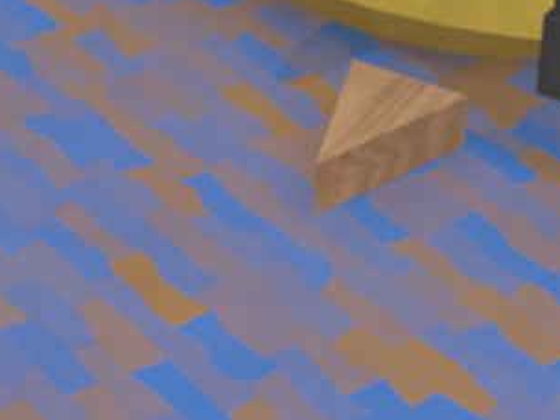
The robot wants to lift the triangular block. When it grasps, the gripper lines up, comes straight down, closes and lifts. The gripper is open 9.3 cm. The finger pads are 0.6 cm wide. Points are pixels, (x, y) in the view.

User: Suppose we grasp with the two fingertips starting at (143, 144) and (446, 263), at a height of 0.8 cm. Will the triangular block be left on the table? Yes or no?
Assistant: Yes
